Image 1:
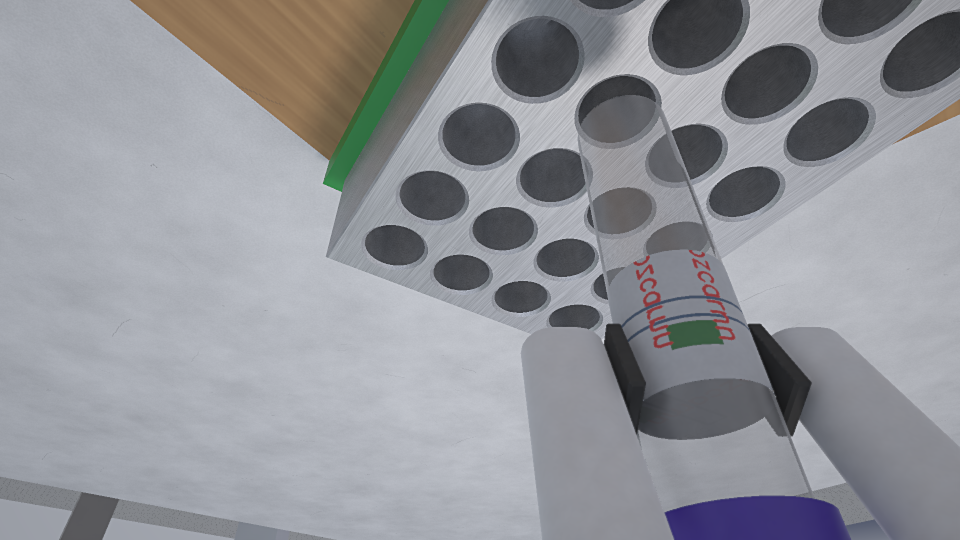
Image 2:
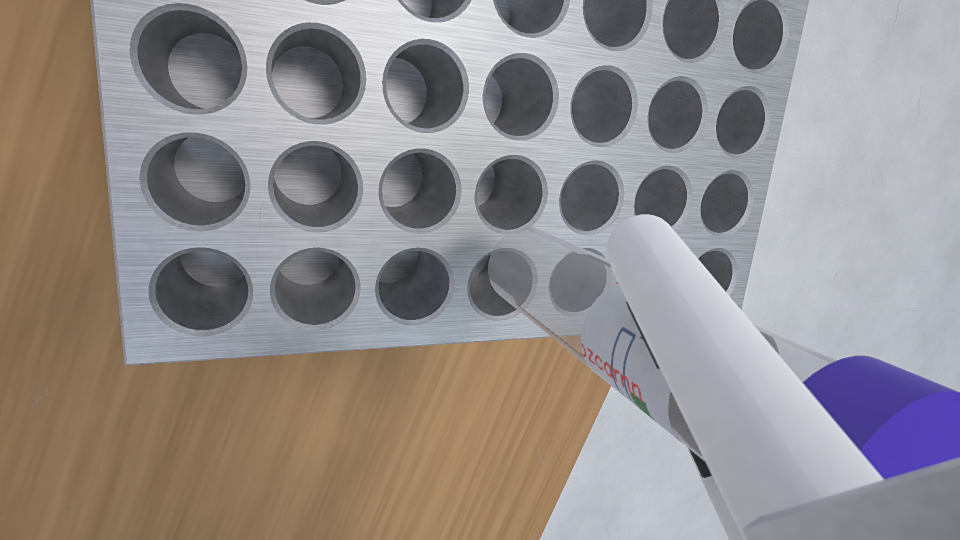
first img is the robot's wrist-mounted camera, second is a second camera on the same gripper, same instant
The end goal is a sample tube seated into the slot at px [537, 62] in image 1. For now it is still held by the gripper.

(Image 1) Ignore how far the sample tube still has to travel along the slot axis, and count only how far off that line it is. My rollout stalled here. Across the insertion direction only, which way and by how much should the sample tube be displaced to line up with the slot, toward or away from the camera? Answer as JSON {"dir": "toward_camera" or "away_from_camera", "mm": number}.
{"dir": "toward_camera", "mm": 6}

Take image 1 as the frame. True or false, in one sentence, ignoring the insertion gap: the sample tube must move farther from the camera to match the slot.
False, it must not move farther from the camera.

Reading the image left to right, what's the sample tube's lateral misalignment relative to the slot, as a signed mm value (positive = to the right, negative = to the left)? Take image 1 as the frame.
+16 mm

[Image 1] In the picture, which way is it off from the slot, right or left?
right

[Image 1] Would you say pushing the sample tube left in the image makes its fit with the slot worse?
No
